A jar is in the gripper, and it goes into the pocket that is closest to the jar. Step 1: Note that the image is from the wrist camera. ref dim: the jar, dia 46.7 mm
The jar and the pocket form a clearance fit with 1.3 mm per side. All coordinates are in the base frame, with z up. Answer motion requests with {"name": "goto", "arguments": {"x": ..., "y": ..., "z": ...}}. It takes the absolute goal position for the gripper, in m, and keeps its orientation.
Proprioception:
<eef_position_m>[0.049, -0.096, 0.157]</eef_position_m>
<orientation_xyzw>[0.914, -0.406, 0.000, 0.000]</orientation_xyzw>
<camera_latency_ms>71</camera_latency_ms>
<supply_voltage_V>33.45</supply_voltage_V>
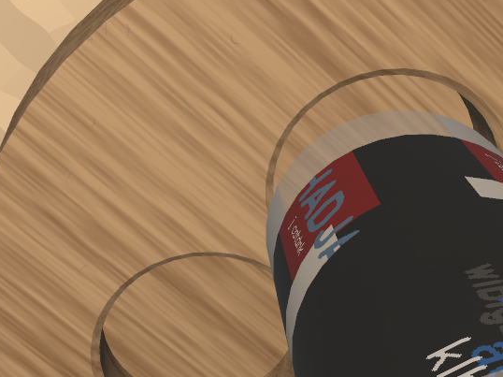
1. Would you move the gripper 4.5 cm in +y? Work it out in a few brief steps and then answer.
Now at [0.049, -0.096, 0.157]
Move by [0.000, 0.045, 0.000]
x: 0.049 + 0.000 = 0.049
y: -0.096 + 0.045 = -0.051
z: 0.157 + 0.000 = 0.157
=> {"name": "goto", "arguments": {"x": 0.049, "y": -0.051, "z": 0.157}}
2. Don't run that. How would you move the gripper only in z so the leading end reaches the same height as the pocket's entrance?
{"name": "goto", "arguments": {"x": 0.049, "y": -0.096, "z": 0.129}}
